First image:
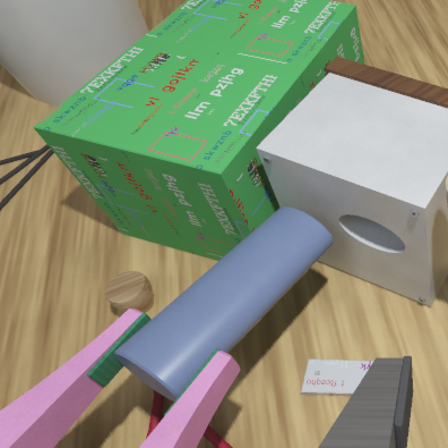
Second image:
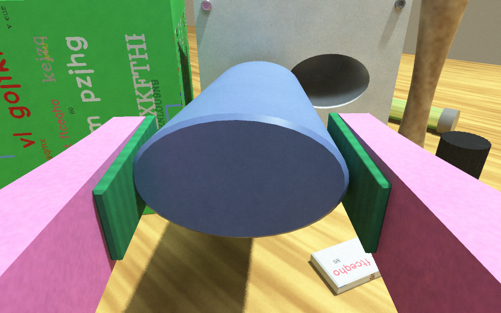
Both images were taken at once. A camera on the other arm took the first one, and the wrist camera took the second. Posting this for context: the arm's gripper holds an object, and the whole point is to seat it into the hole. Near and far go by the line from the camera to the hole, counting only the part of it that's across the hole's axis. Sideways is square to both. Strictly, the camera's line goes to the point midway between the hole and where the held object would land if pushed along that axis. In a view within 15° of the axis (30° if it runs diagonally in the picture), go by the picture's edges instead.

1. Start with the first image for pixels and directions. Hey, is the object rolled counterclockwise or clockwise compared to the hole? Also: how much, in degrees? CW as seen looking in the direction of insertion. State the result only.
0.3° clockwise

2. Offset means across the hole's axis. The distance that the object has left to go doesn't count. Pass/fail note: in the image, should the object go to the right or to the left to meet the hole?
To the right

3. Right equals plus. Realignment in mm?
30 mm

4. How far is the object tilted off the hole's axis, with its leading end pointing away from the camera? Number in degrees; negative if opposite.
4.3

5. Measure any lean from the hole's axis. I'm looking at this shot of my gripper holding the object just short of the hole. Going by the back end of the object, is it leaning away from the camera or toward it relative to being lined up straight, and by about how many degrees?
Toward the camera, 4.3°

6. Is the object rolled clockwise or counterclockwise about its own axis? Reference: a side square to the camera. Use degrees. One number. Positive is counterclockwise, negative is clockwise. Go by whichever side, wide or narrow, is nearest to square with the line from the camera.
34.9

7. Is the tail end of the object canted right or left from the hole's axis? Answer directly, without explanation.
Left

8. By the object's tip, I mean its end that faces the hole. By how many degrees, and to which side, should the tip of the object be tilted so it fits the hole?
7.6° to the left
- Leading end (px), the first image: (306, 225)
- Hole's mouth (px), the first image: (371, 234)
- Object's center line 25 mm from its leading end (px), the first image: (273, 257)
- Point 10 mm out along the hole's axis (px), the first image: (361, 248)
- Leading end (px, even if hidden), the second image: (257, 87)
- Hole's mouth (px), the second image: (327, 82)
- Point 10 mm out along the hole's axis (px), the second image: (333, 88)
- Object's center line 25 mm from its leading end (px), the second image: (255, 98)
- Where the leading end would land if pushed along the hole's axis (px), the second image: (256, 81)
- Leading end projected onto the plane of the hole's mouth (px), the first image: (316, 212)

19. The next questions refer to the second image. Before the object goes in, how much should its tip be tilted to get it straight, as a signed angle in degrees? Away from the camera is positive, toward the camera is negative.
-8.8°

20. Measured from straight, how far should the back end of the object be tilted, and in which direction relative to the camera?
8.8°, away from the camera

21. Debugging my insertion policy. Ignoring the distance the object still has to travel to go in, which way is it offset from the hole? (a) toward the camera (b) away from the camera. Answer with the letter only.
a

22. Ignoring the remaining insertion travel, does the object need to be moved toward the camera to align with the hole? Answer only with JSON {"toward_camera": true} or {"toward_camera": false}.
{"toward_camera": false}
